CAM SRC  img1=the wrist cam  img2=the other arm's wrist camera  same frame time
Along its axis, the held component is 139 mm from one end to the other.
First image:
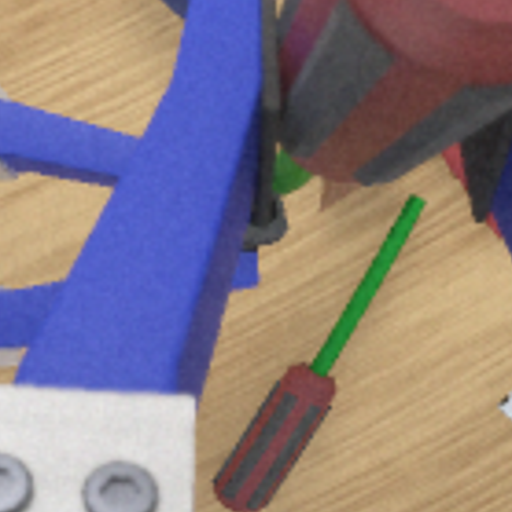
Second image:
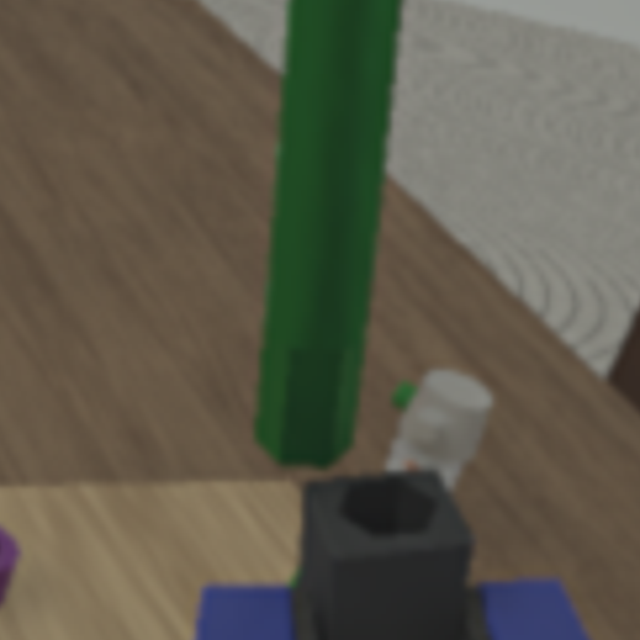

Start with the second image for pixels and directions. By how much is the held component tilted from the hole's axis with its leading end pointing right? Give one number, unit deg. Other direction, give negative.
-2
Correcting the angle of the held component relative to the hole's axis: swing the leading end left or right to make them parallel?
right
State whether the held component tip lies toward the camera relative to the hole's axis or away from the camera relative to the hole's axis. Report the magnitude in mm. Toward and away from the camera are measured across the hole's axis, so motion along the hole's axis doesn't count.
away, 4 mm
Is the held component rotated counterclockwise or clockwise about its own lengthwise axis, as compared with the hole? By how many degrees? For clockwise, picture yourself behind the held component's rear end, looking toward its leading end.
clockwise, 13°
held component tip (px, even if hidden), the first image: [284, 177]
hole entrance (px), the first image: [259, 210]
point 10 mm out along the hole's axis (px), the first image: [263, 203]
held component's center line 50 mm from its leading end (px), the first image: [319, 136]
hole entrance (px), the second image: [388, 507]
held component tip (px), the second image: [303, 447]
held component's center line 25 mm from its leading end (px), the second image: [334, 122]
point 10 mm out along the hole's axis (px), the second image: [399, 386]
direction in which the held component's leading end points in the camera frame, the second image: [-0.04, 0.88, 0.47]
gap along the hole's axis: 2 mm
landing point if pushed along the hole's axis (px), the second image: [301, 469]
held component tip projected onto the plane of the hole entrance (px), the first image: [283, 179]
